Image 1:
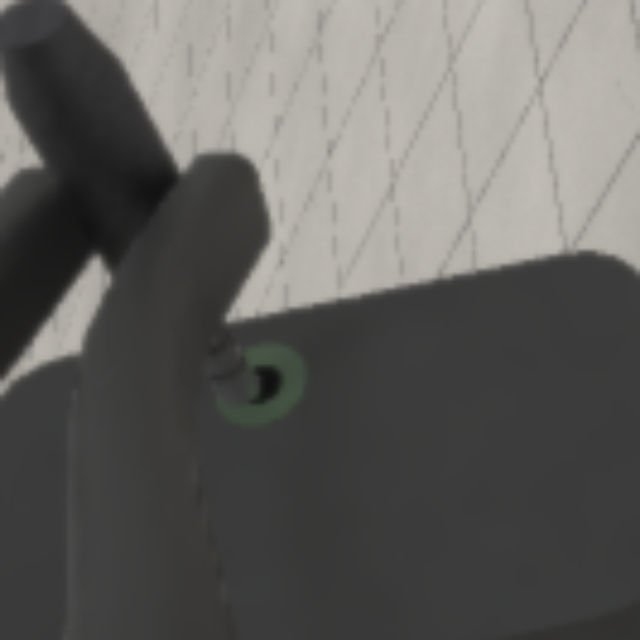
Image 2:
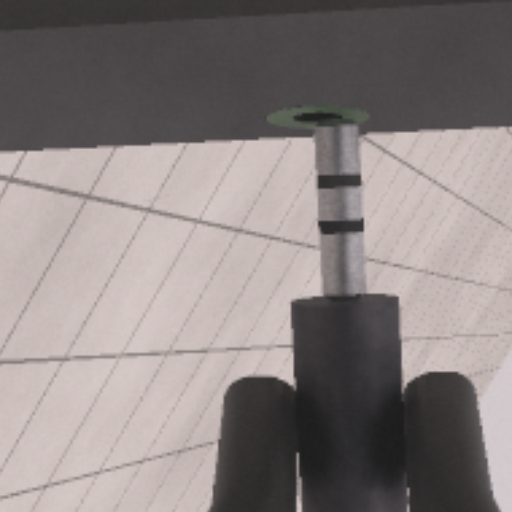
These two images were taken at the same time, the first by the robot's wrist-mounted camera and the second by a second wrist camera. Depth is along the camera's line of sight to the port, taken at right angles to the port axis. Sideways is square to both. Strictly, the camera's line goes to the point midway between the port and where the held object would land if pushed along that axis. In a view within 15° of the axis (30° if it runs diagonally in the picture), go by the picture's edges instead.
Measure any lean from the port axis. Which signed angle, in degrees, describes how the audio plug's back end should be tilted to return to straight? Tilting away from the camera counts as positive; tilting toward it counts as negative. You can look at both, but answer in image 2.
-12°
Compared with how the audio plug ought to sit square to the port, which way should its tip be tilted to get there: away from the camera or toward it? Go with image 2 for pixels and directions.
Away from the camera
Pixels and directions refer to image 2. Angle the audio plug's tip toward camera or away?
away
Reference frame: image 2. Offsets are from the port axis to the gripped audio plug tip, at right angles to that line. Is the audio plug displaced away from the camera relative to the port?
No
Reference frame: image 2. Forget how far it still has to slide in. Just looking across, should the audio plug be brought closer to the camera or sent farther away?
farther away
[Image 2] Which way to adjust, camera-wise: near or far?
Far.
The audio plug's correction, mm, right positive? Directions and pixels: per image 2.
-1.4 mm
